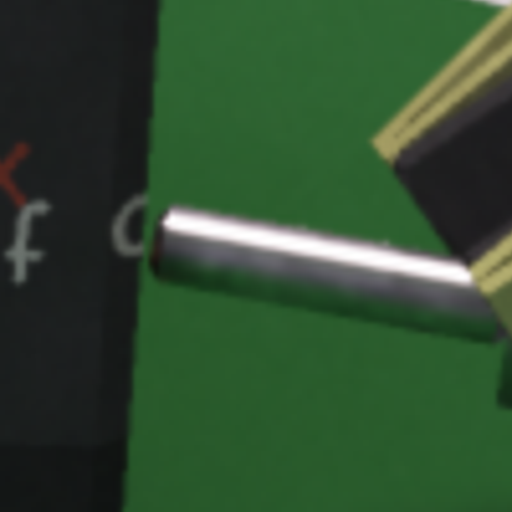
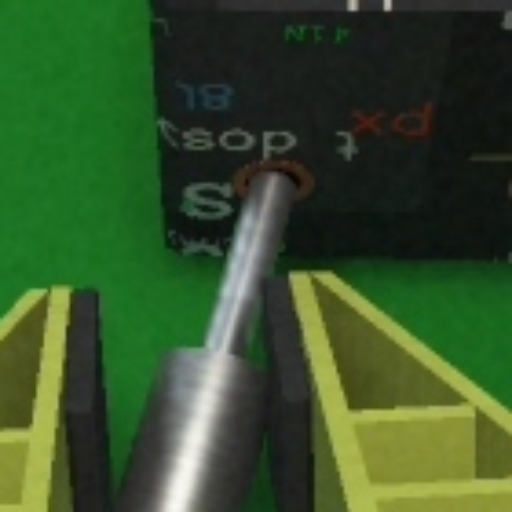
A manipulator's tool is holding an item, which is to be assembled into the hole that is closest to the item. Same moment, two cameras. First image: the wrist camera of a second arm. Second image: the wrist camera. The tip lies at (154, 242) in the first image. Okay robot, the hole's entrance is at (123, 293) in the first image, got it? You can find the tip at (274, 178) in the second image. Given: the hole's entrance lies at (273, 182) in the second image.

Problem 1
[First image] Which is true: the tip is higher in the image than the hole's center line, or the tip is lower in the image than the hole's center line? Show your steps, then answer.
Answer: Tip at (154, 242), hole at (123, 293)
Gap along the axis ≈ 1.4 mm
Pushed straight in, it lands at (127, 240)
Its miss has a component of 53.0 px toward the top of the picture
Scale that way ≈ 19.88 px/mm
Offset = 53.0 / 19.88 = 2.7 mm
Answer: Higher
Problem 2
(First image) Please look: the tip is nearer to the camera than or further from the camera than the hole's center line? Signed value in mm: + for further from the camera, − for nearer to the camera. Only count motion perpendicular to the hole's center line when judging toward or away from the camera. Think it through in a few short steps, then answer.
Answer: The first image: tip at (154, 242), hole at (123, 293)
The second image: tip at (274, 178), hole at (273, 182)
Let g be the gap along the axis, d the offset away from the first image's camera, and s the offset downward in the first image
s ≈ -2.7 mm
In the first image it looks 1.4 mm out along the axis: 1.0 g - 0.09 d = 1.4
In the second image it looks 0.1 mm across the axis (right is positive): 0.94 d - 0.33 s = 0.1
Solving: g = 1.3 mm, d = -0.8 mm
Answer: -0.8
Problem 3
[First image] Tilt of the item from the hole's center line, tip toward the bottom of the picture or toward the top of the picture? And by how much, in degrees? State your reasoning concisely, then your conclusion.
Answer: Tip at (154, 242)
10 mm back along its center line: (352, 278)
If it were straight, that would be at (353, 251)
The difference has a component of 27.7 px toward the bottom of the picture
At about 20.02 px/mm, that's 27.7 / 20.02 = 1.4 mm
Its back end leans asin(1.4 / 10) = 8° that way, so its tip points toward the top of the picture
Answer: 8 degrees up
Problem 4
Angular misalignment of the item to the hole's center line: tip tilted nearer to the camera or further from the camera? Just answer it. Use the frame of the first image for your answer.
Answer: Further
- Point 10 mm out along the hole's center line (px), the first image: (322, 302)
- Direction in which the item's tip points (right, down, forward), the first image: [-0.96, -0.17, 0.21]
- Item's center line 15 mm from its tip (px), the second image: (227, 340)
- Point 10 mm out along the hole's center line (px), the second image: (271, 286)
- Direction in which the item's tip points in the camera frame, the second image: [0.29, -0.90, 0.34]
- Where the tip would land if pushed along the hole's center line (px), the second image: (275, 164)
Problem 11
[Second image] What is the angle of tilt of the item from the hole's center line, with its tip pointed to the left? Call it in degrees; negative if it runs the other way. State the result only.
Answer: -13
